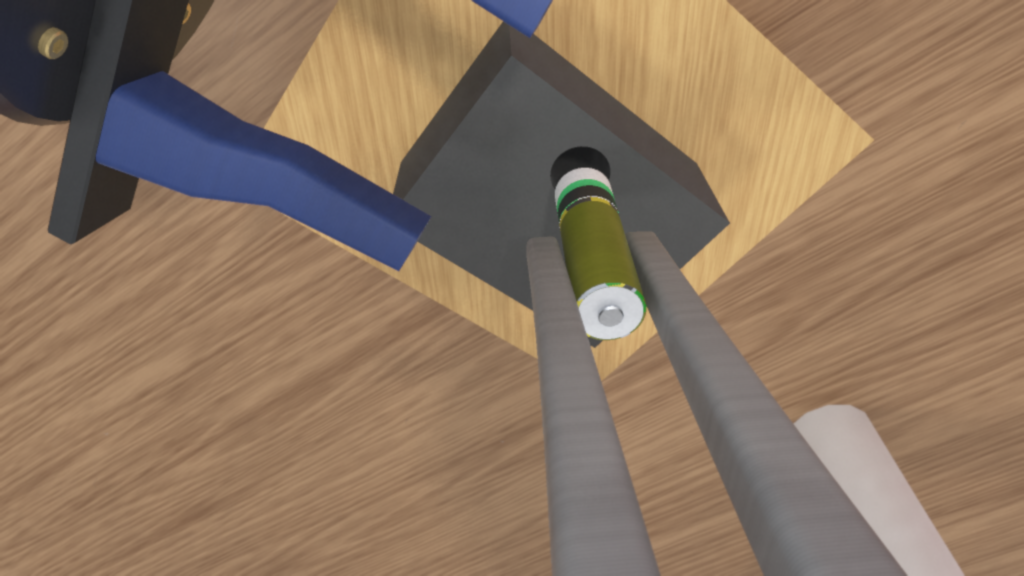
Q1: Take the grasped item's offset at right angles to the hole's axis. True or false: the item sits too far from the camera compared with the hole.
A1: True
